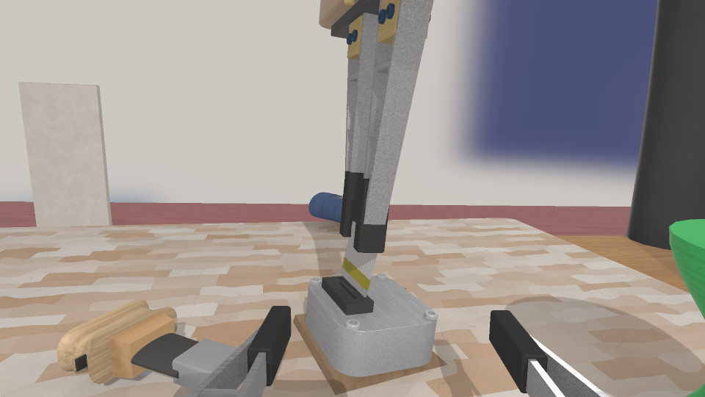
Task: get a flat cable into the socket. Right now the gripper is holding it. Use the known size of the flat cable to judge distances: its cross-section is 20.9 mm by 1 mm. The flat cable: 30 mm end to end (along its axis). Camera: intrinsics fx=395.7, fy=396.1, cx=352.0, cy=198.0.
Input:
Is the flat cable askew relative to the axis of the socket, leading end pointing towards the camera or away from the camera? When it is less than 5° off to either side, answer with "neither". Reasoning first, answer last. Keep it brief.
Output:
If it were straight, the flat cable would be seen about 68° from end-on
It's seen about 57° from end-on
Its tail end leans 68 - 57 = 11° towards the camera, so its leading end points away from the camera
Answer: Away
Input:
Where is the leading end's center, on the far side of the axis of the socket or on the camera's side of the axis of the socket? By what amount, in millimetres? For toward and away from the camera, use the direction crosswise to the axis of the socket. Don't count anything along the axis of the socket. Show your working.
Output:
Leading end at (352, 284), socket at (346, 289)
Gap along the axis ≈ 2.6 mm
Pushed straight in, it lands at (352, 289)
Its miss has a component of 0.3 px towards the camera
Scale that way ≈ 0.79 px/mm
Offset = 0.3 / 0.79 = 0.4 mm
Answer: Camera's side, 0.4 mm
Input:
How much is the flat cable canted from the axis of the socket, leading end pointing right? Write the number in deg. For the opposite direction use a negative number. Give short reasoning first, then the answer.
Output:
Leading end at (352, 284)
10 mm back along its center line: (357, 267)
If it were straight, that would be at (354, 265)
The difference has a component of 2.4 px right
At about 2.06 px/mm, that's 2.4 / 2.06 = 1.2 mm
Its tail end leans asin(1.2 / 10) = 7° that way, so its leading end points left
Answer: -7
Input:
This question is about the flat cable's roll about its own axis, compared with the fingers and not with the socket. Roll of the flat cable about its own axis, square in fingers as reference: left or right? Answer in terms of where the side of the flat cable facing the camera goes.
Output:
Right
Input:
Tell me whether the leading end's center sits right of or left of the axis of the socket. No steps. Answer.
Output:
Right
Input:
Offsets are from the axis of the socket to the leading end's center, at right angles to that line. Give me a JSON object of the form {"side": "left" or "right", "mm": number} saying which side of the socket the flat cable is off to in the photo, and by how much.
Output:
{"side": "right", "mm": 2.8}
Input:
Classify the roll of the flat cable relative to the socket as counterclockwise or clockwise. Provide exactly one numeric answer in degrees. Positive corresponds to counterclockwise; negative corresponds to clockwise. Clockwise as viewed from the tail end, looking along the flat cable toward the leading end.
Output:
14
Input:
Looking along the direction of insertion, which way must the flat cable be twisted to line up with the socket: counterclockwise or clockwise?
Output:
clockwise
